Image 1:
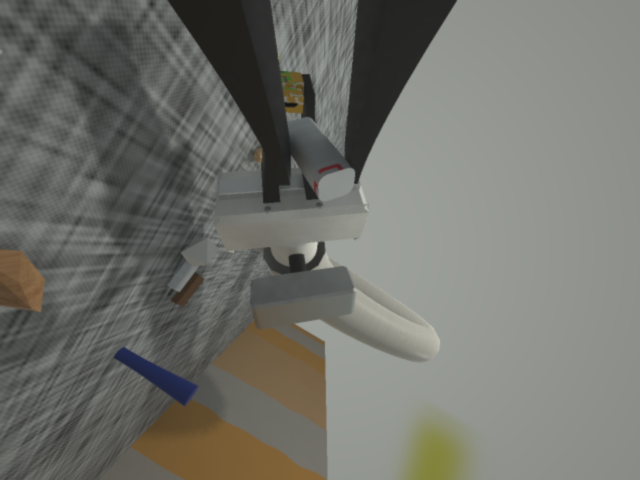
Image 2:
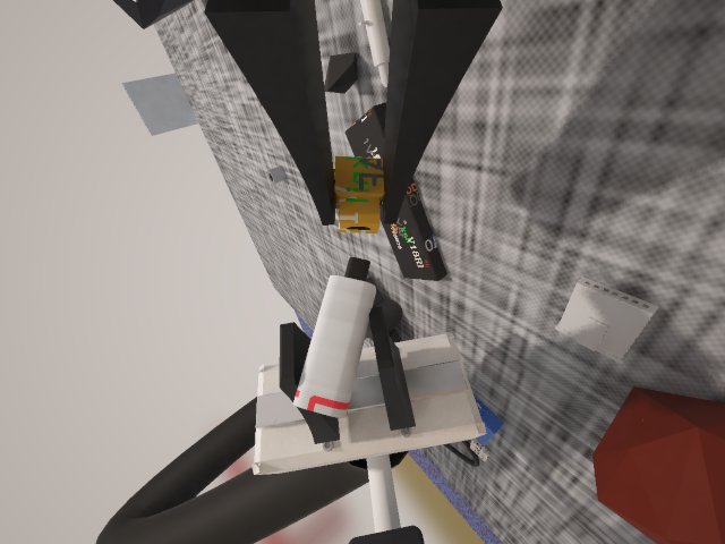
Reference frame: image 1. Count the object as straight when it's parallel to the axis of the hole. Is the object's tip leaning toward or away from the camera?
It's leaning toward the camera.

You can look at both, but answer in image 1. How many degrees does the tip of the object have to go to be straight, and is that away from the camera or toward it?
2°, away from the camera

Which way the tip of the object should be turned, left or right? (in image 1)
It should be turned to the right.

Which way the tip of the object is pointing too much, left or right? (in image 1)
It points too much to the left.

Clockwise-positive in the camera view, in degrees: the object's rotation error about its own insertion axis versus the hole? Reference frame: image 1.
-9°

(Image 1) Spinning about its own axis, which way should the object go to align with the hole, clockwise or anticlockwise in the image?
It should go clockwise.

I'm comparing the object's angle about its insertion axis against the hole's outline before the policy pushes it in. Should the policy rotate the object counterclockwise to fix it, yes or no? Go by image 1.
No.

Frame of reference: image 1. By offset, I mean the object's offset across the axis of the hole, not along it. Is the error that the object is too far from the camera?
Yes

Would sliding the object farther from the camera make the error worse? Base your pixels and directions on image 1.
Yes
